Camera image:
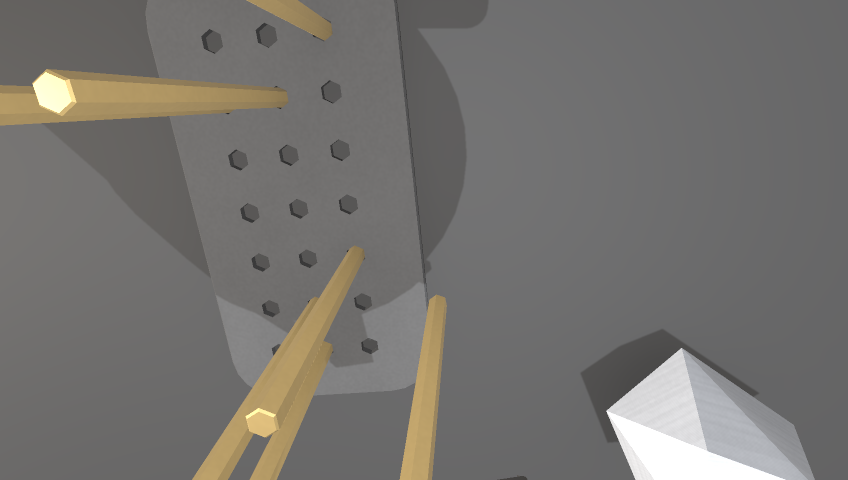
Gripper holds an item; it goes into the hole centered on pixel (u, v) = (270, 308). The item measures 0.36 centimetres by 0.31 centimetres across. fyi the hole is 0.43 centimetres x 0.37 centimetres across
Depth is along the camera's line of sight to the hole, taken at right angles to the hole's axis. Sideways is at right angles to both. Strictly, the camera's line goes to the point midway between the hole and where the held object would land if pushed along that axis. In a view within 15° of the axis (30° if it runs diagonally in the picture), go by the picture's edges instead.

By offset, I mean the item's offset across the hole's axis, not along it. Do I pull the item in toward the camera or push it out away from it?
Push it out away from the camera, 20.9 mm.
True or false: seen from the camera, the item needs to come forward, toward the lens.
False
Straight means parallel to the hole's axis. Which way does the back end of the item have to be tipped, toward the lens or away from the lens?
Toward the lens
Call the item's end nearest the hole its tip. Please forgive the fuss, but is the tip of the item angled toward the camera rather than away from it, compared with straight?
Yes
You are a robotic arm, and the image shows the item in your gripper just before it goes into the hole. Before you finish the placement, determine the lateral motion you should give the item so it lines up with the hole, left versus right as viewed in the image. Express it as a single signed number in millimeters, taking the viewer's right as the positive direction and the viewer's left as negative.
-31.1 mm
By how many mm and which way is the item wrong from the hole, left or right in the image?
31.1 mm right
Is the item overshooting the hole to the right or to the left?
right
